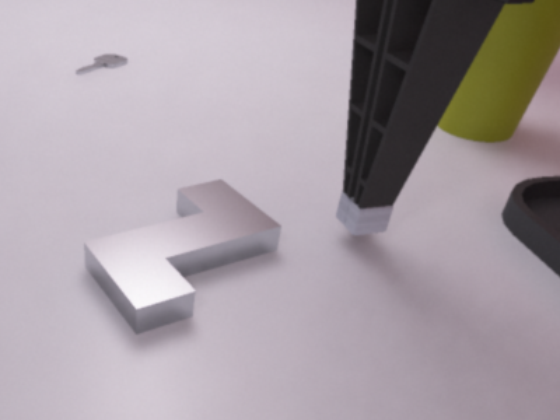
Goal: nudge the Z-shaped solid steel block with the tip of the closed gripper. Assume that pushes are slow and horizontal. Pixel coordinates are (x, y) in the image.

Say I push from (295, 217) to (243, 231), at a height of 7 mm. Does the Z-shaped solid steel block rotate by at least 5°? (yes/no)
no
